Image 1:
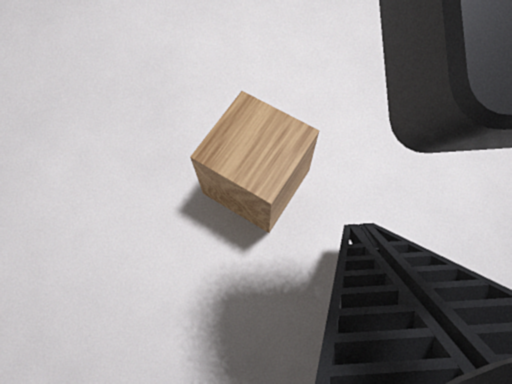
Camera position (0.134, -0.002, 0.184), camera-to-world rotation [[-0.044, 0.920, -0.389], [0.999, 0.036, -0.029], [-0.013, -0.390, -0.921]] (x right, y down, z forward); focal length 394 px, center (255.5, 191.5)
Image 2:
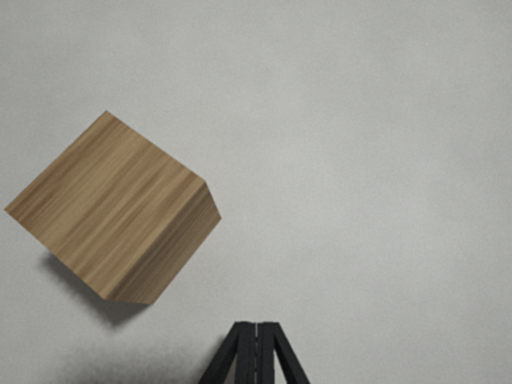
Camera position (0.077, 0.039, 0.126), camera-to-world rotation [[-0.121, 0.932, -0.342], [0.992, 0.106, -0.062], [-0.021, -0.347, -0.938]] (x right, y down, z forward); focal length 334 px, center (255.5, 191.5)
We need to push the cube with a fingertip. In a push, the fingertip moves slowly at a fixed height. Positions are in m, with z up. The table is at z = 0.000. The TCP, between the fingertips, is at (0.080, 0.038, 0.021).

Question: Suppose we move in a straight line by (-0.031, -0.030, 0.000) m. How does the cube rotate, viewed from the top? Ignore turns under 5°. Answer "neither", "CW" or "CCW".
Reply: CCW

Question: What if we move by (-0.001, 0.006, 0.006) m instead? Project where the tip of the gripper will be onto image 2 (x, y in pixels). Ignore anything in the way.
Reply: (277, 327)
